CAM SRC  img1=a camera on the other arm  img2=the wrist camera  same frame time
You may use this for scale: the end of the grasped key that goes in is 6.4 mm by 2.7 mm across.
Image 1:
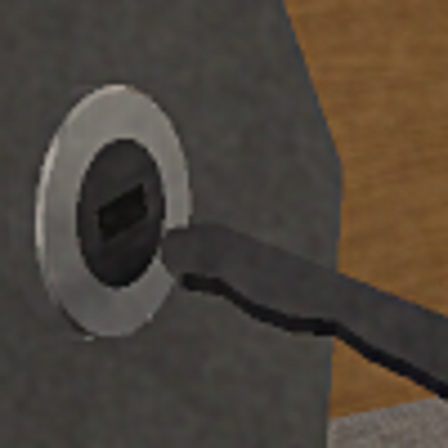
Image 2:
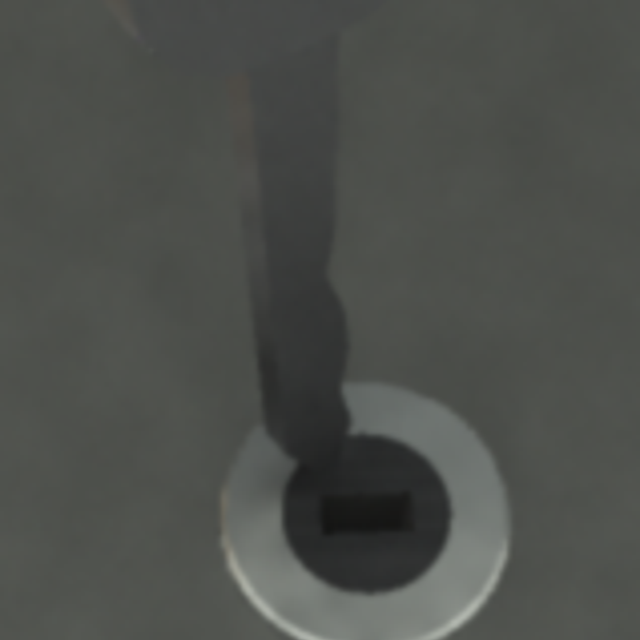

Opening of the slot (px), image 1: (122, 213)
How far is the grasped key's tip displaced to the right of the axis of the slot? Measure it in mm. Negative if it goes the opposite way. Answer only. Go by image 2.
-4
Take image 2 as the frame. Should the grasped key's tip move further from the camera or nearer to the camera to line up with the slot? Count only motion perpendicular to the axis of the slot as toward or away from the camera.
Nearer
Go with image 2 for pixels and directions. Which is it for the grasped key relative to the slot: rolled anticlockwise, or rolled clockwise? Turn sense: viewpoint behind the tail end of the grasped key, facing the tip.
Anticlockwise
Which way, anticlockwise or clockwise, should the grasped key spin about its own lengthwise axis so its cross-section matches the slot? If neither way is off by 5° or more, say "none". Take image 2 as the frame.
Clockwise
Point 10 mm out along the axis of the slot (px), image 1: (226, 219)
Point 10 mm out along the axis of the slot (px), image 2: (377, 457)
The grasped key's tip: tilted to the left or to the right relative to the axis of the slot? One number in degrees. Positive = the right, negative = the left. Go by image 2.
8
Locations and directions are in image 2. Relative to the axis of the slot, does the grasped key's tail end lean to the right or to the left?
Left
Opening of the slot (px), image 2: (366, 513)
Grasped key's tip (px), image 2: (316, 454)
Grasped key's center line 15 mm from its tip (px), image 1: (323, 311)
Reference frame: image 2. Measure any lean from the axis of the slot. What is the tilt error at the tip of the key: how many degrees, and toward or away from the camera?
20° toward the camera
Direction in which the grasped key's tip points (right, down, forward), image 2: [0.06, 0.56, 0.83]
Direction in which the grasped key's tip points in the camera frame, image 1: [-0.91, -0.34, 0.24]
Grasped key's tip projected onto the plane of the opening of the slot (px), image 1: (153, 244)
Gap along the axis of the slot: 1 mm
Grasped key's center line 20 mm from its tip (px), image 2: (298, 227)
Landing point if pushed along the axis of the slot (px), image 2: (315, 461)
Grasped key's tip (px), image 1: (164, 245)
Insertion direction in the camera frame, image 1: [-0.90, -0.02, 0.43]
